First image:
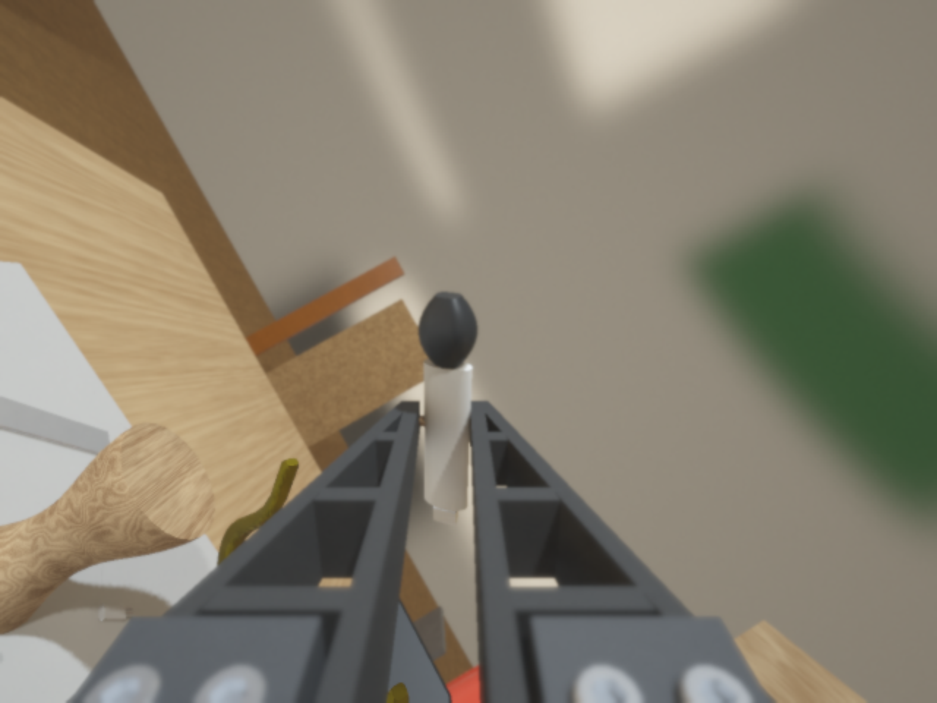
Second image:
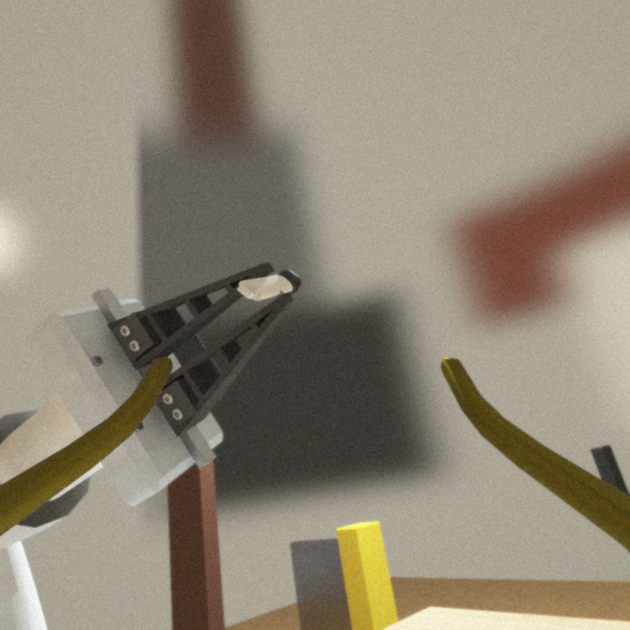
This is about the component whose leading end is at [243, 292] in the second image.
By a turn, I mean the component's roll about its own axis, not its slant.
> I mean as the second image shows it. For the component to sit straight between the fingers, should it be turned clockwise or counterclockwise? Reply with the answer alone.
Clockwise
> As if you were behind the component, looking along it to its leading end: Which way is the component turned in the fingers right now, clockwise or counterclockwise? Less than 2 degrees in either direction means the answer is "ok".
Clockwise
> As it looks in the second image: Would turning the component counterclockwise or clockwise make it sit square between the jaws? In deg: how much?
Clockwise, 20 degrees
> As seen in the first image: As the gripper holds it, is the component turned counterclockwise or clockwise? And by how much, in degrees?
Clockwise, 20 degrees
